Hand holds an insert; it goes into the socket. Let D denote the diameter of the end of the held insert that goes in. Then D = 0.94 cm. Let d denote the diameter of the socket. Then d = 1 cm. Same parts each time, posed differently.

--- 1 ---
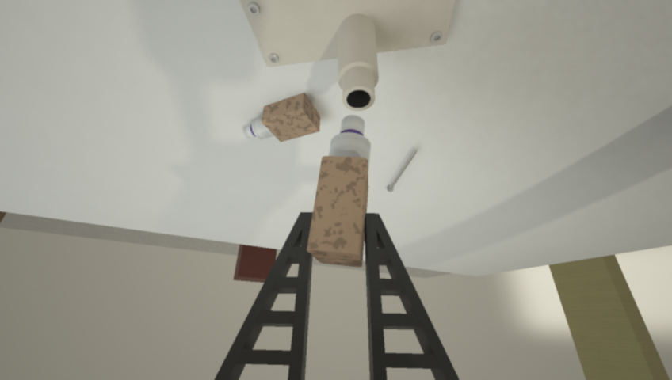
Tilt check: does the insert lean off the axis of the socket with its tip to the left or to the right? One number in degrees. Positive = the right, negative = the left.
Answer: 6

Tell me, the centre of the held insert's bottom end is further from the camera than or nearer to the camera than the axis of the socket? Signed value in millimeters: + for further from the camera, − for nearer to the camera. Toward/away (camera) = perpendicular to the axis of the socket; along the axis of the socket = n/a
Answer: 0

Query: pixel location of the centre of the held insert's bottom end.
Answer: (353, 122)

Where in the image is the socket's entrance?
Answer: (358, 99)

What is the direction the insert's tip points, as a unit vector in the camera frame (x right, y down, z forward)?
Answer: [0.12, -0.92, 0.38]

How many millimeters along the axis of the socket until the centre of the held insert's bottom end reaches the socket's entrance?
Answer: 12 mm

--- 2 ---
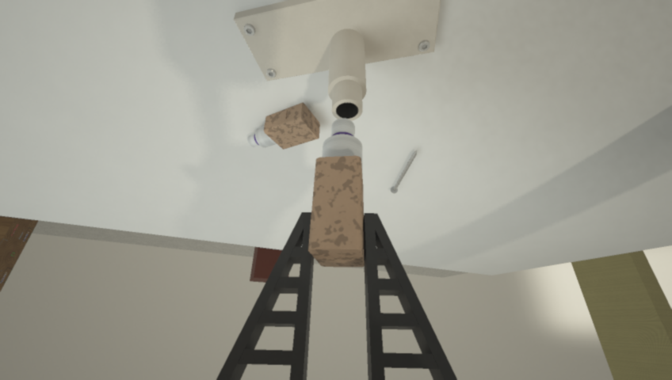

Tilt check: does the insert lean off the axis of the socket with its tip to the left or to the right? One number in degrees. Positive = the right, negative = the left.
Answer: 1

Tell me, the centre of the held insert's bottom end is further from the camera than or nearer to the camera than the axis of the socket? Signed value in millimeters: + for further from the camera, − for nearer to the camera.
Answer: -4

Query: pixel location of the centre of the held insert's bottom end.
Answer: (343, 126)

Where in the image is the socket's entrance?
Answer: (347, 110)

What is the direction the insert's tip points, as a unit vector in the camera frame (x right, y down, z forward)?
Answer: [0.04, -0.90, 0.44]

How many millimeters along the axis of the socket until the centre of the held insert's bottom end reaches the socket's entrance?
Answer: 12 mm

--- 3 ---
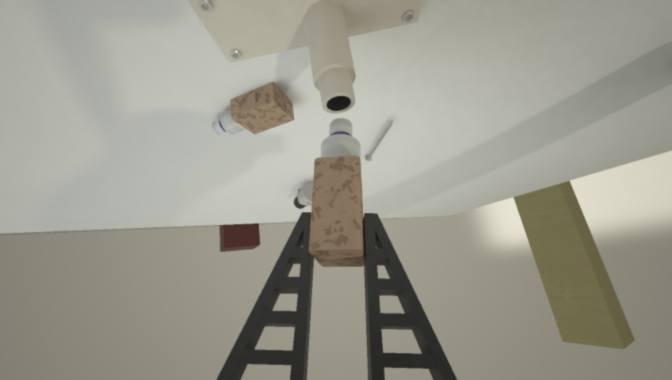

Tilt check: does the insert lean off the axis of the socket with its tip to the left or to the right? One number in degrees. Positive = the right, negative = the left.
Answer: 8

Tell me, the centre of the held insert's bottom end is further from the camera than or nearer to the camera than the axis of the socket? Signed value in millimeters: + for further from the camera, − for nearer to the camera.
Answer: 3

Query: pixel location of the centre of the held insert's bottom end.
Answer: (340, 125)

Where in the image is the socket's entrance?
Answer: (338, 103)

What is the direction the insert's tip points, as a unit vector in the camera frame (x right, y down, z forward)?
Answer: [0.02, -0.90, 0.44]

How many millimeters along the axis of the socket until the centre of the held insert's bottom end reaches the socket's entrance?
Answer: 8 mm

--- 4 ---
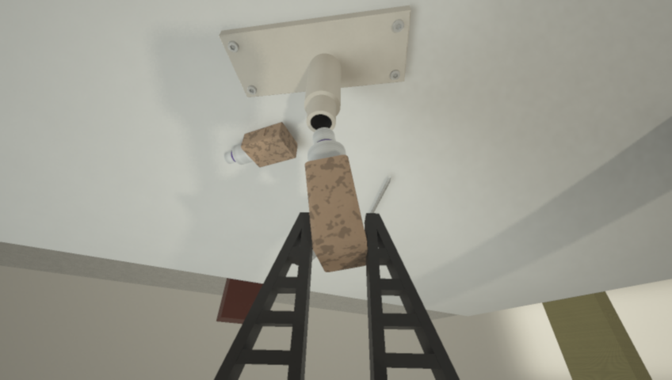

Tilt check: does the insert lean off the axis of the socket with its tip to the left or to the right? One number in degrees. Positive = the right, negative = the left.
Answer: -9

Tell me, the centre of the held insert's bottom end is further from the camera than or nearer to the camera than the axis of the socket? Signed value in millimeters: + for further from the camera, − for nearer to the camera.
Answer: -4

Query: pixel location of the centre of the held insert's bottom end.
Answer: (323, 135)

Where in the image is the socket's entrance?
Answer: (321, 122)

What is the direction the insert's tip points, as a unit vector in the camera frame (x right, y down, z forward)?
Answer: [-0.14, -0.82, 0.55]

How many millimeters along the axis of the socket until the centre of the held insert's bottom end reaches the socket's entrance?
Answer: 12 mm

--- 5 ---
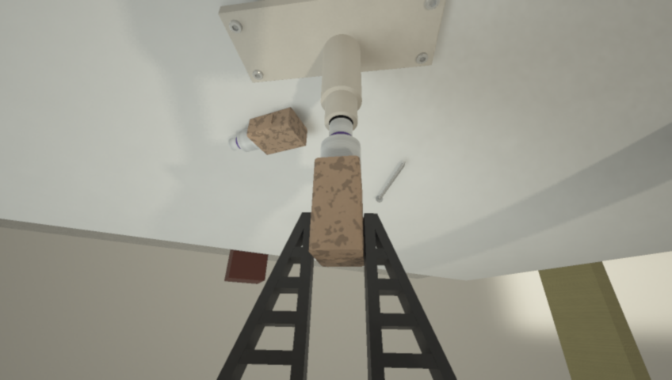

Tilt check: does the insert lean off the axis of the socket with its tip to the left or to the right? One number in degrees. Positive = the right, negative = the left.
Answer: 0

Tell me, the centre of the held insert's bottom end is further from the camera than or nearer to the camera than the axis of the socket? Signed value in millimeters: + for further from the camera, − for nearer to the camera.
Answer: 0

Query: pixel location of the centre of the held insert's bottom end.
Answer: (340, 125)

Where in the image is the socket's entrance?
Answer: (341, 123)

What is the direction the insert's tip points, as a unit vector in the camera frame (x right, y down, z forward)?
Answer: [0.02, -0.90, 0.44]

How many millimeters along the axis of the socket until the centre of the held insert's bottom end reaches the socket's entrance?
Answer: 1 mm
